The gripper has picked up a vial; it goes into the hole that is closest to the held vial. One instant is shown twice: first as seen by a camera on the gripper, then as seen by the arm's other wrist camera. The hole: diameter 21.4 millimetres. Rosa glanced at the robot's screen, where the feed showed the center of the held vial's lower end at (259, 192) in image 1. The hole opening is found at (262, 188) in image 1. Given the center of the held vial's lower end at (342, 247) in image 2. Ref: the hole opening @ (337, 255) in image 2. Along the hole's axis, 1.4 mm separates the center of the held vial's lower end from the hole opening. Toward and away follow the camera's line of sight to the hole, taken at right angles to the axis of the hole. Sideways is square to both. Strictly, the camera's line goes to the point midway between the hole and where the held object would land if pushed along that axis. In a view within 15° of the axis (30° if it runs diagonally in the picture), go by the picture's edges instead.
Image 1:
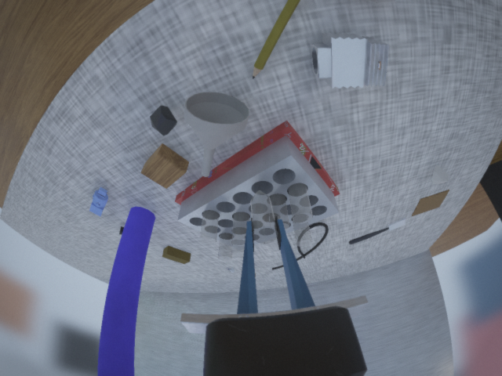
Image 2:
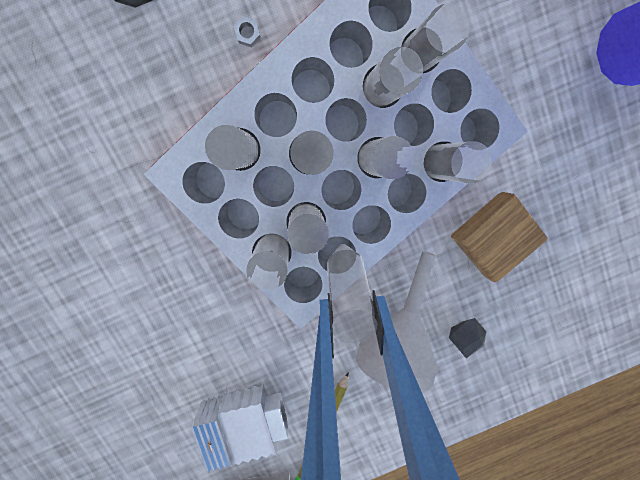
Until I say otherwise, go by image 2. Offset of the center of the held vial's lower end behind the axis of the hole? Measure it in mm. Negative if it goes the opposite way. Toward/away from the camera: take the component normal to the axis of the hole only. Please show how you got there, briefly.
Image 2: tip at (342, 247), hole at (337, 255)
Image 1: tip at (259, 192), hole at (262, 188)
Let g be the gap along the axis, d the offset away from image 2's camera, and s the offset to the right in image 2
s ≈ 4.5 mm
In image 2 it looks -2.8 mm out along the axis: 0.27 g + 0.96 d - 0.04 s = -2.8
In image 1 it looks 3.9 mm out along the axis: 0.77 g - 0.61 d + 0.2 s = 3.9
Solving: g = 1.4 mm, d = -3.1 mm
Answer: -3.1

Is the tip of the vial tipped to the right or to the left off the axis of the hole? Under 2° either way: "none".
Right

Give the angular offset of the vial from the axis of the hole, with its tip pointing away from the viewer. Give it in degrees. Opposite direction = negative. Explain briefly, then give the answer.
Tip at (342, 247)
50 mm back along its center line: (351, 309)
If it were straight, that would be at (356, 275)
The difference has a component of 31.3 px away from the viewer
At about 2.21 px/mm, that's 31.3 / 2.21 = 14.2 mm
Its rear end leans asin(14.2 / 50) = 16° that way, so its tip points toward the viewer
Answer: -16
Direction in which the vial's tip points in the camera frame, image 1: [-0.05, -0.52, 0.85]
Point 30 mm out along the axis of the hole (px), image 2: (343, 271)
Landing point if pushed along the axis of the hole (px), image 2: (342, 246)
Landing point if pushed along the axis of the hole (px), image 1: (259, 191)

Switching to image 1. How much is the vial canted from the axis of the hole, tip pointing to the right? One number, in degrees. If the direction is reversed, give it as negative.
-3
